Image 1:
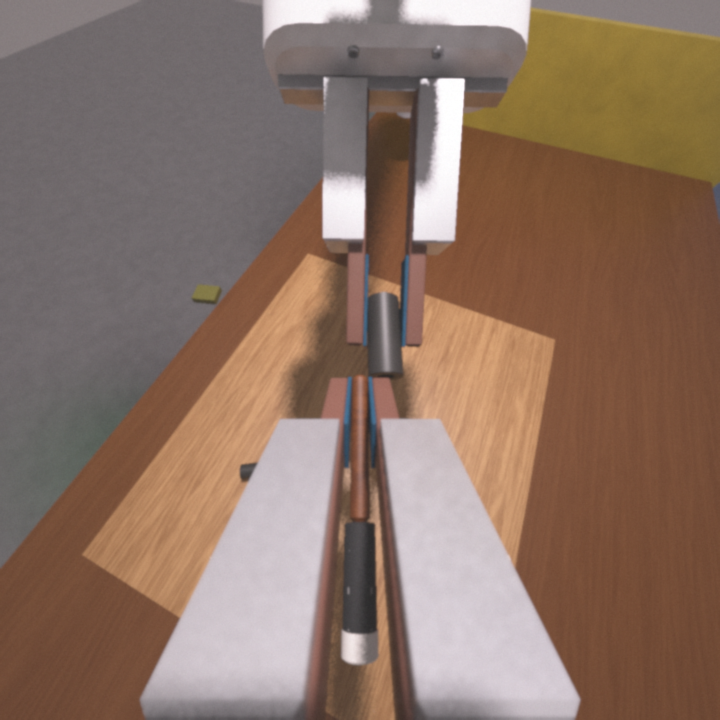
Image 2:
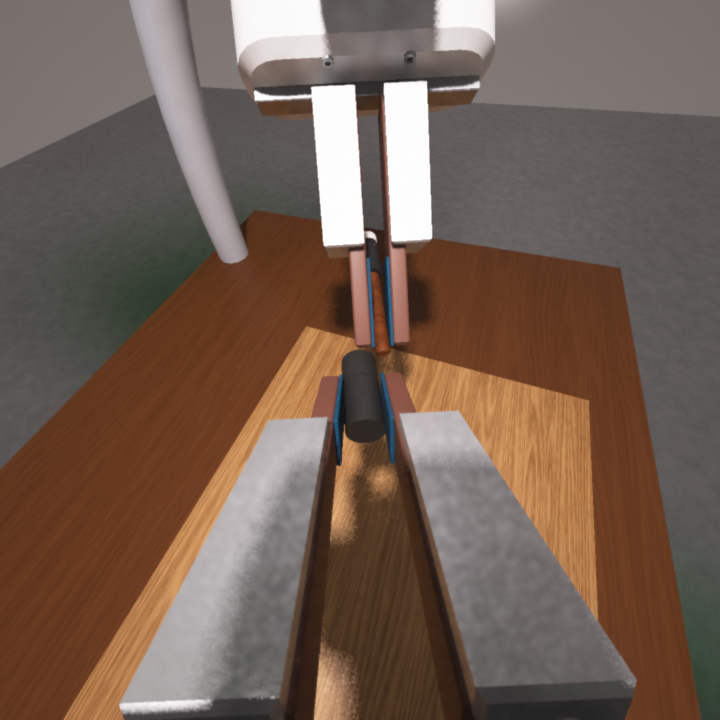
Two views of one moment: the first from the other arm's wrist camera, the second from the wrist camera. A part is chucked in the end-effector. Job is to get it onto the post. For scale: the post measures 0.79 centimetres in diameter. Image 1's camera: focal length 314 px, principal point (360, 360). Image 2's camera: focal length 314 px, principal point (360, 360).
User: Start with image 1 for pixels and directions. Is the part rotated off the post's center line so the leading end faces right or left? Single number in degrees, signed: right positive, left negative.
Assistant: 1
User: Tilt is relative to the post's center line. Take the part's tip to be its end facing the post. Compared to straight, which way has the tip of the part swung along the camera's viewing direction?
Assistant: Away from the camera
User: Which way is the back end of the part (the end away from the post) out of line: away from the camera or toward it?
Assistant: Toward it
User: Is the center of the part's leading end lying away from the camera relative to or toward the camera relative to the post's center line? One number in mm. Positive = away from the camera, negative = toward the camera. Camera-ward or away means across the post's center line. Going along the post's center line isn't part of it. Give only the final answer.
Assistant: 4
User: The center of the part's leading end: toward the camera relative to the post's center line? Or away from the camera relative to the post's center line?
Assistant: Away
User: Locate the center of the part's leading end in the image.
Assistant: (385, 376)
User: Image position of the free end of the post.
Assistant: (359, 377)
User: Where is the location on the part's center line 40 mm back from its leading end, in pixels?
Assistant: (382, 302)
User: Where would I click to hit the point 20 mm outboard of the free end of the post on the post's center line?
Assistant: (359, 340)
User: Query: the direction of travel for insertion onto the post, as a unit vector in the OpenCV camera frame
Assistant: [0.00, 0.89, -0.46]
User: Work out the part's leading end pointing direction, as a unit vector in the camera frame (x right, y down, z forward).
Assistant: [0.02, 0.95, -0.30]
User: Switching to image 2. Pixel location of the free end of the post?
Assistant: (383, 353)
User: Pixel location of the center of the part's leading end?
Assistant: (358, 362)
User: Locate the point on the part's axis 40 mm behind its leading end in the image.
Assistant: (365, 428)
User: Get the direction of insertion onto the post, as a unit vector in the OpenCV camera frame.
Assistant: [-0.06, -0.80, 0.60]
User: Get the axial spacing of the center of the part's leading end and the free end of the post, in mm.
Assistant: 2 mm
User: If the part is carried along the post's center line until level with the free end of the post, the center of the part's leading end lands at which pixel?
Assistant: (358, 359)
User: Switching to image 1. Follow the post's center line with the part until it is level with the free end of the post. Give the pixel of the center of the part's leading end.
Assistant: (385, 379)
